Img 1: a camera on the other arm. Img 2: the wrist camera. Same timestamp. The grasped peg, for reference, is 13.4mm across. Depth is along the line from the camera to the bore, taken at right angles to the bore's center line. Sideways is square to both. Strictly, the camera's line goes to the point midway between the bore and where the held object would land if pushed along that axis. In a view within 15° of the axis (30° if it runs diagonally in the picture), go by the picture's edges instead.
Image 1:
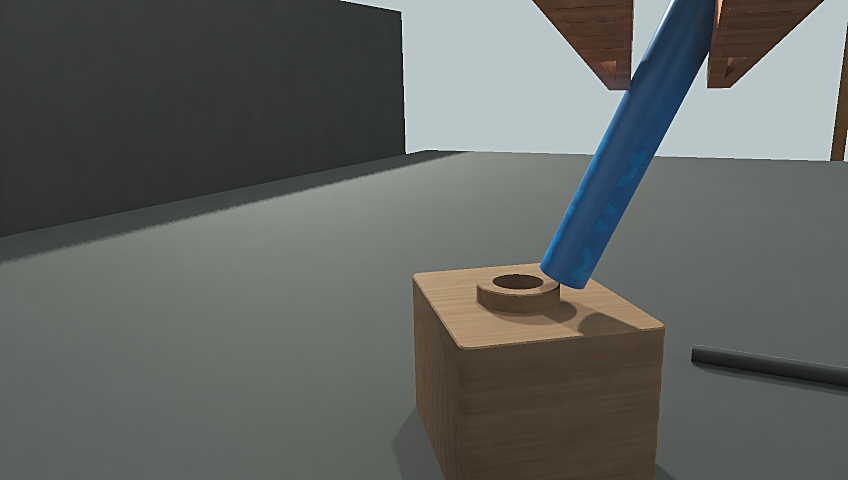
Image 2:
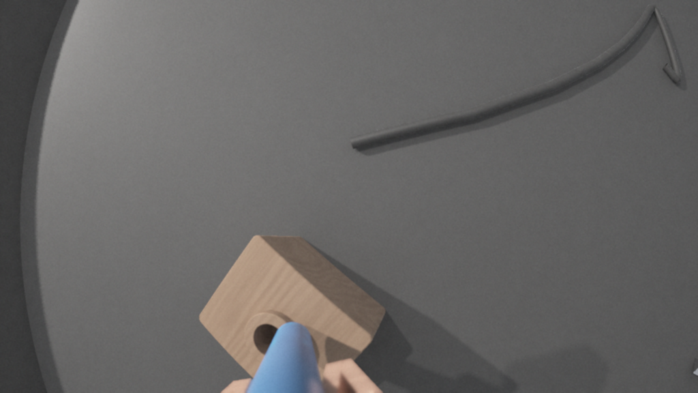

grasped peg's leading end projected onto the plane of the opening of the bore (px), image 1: (561, 286)
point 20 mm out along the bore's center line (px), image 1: (518, 211)
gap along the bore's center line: 3 mm
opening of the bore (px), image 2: (268, 340)

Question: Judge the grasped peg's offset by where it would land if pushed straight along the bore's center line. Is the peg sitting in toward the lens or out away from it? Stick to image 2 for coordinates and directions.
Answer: in

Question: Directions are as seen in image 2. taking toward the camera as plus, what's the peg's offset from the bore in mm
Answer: +11 mm
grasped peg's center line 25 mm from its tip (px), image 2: (291, 352)
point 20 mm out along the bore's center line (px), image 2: (242, 356)
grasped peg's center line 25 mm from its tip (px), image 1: (603, 194)
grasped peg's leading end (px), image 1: (562, 276)
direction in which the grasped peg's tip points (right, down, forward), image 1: [-0.36, 0.87, 0.33]
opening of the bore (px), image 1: (518, 281)
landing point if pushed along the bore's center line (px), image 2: (296, 337)

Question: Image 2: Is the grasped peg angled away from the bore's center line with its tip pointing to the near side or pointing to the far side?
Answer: far side

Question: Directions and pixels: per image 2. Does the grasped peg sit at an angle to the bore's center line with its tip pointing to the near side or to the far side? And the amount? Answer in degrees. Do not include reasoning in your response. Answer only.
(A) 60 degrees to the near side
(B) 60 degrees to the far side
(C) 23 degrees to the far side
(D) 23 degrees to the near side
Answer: C
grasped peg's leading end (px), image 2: (293, 339)

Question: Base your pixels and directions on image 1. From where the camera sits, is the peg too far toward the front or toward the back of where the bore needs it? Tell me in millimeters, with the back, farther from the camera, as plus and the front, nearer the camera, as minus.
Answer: -3 mm

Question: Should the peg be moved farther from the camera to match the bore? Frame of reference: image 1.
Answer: Yes
